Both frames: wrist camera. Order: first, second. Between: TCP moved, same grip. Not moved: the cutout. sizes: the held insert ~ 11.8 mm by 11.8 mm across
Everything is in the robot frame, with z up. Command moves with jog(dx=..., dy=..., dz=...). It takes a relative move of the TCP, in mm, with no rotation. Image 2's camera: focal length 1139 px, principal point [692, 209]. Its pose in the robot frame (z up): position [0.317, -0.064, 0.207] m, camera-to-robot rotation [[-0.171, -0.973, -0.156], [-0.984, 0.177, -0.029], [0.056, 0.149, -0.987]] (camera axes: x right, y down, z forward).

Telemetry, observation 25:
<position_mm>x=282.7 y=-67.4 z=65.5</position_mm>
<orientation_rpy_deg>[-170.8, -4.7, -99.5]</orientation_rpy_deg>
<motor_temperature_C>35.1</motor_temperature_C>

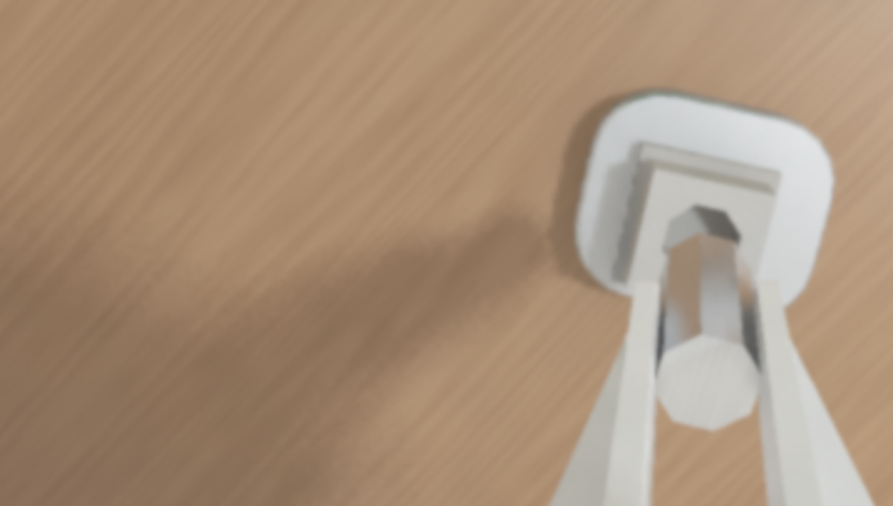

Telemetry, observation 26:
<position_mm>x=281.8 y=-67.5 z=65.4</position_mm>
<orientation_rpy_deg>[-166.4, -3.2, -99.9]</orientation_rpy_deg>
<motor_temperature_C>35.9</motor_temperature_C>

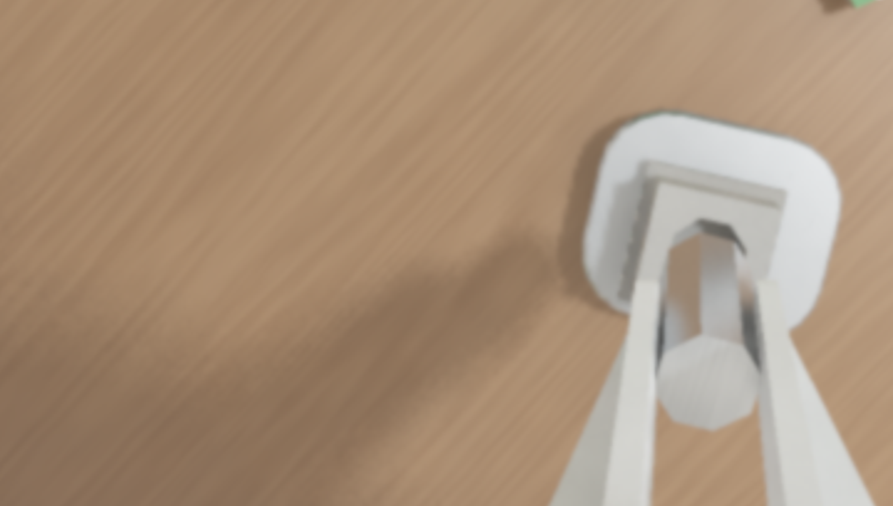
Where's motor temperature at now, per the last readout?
35.9 C

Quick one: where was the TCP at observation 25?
x=282.7 y=-67.4 z=65.5

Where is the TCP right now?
x=281.8 y=-67.5 z=65.4

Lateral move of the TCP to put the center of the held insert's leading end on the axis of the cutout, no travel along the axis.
jog(dx=-3.7, dy=-1.7, dz=0.0)

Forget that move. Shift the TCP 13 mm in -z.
jog(dx=0.0, dy=0.0, dz=-13.0)
